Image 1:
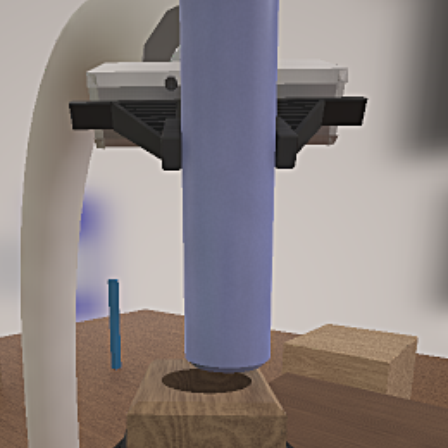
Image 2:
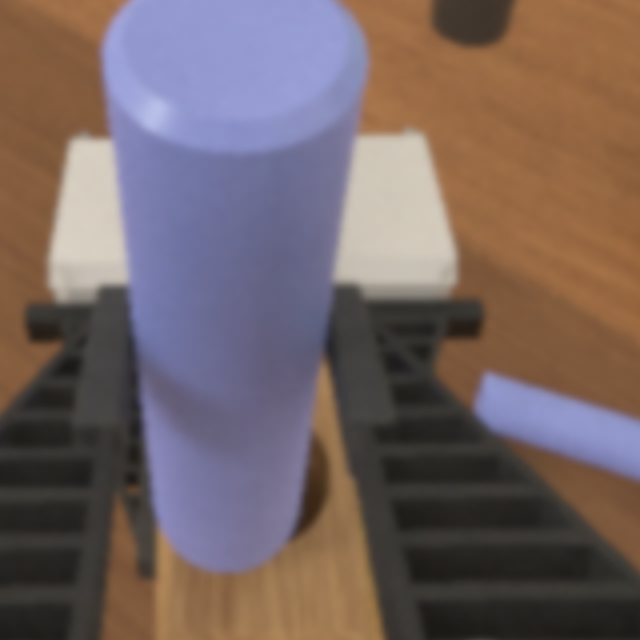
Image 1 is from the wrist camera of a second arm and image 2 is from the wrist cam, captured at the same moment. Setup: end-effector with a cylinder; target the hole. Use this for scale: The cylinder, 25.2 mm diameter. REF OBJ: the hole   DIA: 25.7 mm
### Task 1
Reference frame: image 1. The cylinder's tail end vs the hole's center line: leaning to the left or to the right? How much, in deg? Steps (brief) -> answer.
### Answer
Tip at (227, 362)
50 mm back along its center line: (227, 186)
If it were straight, that would be at (230, 188)
The difference has a component of 2.6 px to the left
At about 3.62 px/mm, that's 2.6 / 3.62 = 0.7 mm
Its tail end leans asin(0.7 / 50) = 1° that way, so its tip points to the right
=> Left, 1°
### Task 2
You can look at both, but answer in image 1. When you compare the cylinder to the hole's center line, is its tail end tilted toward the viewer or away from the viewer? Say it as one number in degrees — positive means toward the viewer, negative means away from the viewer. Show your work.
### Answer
If it were straight, the cylinder would be seen about 77° from end-on
It's seen about 74° from end-on
Its tail end leans 77 - 74 = 3° toward the viewer, so its tip points away from the viewer
=> 3
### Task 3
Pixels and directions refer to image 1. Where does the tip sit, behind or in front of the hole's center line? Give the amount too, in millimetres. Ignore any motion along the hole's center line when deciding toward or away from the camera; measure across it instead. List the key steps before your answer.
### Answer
Image 1: tip at (227, 362), hole at (206, 379)
Image 2: tip at (226, 498), hole at (260, 471)
Let g be the gap along the axis, d the offset away from image 1's camera, and s the offset to the right in image 1
s ≈ 5.9 mm
In image 1 it looks 5.2 mm out along the axis: 0.96 g + 0.27 d - 0.01 s = 5.2
In image 2 it looks -4.7 mm out along the axis: 0.33 g - 0.94 d - 0.03 s = -4.7
Solving: g = 3.8 mm, d = 6.1 mm
=> Behind, 6.1 mm
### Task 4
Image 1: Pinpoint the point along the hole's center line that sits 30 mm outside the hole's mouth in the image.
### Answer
(207, 273)
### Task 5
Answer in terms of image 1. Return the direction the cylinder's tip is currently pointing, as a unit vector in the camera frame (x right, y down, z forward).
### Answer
[0.01, 0.98, 0.19]
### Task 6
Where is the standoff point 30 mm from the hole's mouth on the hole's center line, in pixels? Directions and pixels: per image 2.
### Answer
(263, 403)
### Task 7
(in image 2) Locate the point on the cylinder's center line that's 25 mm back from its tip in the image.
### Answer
(227, 438)
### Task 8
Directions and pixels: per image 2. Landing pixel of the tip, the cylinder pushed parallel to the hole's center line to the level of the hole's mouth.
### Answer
(226, 505)
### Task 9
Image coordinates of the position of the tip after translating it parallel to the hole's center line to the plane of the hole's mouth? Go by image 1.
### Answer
(226, 374)
